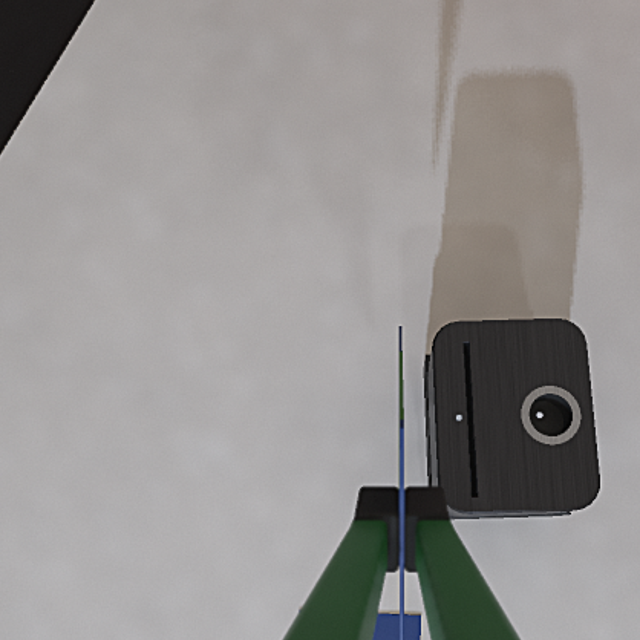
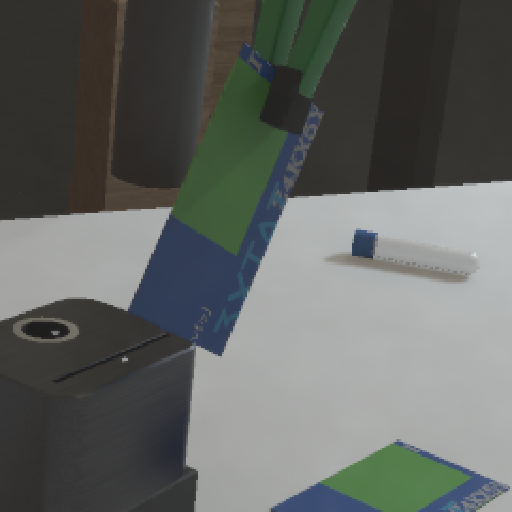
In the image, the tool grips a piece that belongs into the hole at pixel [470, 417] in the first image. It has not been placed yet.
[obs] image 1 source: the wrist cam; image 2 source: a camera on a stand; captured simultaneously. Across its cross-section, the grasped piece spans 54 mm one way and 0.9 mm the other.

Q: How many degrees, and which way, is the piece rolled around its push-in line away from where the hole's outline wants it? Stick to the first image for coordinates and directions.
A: 2° clockwise.
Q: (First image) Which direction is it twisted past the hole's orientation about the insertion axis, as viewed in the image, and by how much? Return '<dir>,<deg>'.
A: clockwise,2
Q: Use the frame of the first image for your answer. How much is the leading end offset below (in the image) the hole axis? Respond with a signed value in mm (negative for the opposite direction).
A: -1.3
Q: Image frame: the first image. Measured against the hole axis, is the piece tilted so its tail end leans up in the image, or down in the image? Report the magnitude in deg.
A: down, 31°
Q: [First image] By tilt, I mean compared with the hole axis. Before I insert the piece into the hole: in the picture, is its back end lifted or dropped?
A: Dropped
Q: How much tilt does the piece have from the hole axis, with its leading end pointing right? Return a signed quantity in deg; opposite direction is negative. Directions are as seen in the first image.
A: 0
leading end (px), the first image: (400,405)
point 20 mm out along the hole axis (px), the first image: (476,407)
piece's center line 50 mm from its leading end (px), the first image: (400,472)
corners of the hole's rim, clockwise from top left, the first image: (463,343), (469,343), (477,495), (471,495)
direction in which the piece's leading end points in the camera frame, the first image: [-0.01, -0.30, 0.96]
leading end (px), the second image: (176,335)
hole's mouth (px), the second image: (114,356)
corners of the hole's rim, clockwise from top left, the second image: (52,380), (165,333), (170,334), (57,382)
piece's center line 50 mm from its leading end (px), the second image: (240,185)
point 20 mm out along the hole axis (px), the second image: (118,297)
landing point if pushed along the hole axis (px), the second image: (172,382)
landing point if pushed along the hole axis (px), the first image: (400,413)
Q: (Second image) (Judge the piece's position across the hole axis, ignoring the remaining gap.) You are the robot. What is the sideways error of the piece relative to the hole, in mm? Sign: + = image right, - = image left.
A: +18.4 mm
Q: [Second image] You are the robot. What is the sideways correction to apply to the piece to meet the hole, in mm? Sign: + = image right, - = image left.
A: -18.4 mm
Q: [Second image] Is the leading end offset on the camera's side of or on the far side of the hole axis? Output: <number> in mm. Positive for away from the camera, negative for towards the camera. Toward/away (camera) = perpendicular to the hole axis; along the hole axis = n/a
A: -16.5
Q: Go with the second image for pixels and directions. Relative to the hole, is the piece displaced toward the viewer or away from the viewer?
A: Toward the viewer
